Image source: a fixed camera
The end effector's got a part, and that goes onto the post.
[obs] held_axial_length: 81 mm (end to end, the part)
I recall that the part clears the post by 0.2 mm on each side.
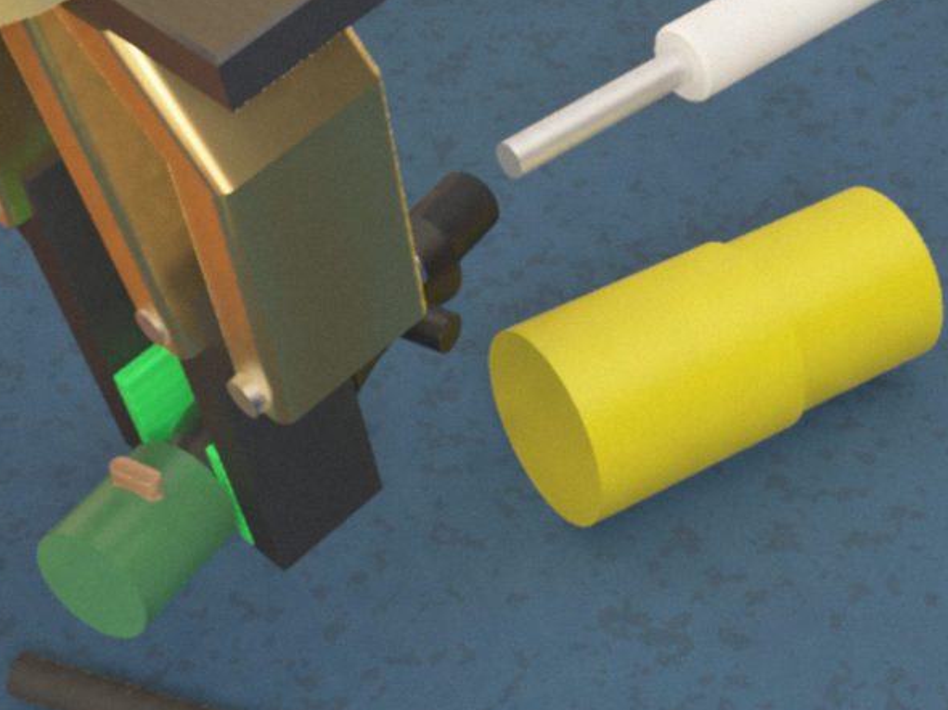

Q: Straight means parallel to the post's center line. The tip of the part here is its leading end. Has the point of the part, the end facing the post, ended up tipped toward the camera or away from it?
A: Away from it
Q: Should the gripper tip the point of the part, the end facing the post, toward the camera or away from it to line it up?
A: Toward the camera
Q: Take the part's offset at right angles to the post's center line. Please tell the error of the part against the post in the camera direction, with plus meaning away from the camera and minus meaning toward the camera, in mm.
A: +3.4 mm
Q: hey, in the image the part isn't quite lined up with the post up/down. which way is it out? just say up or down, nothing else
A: down
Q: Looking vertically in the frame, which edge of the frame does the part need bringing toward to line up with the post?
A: The top edge
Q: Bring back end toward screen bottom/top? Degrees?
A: Toward screen top, 12.0°
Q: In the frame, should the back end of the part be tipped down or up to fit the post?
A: up
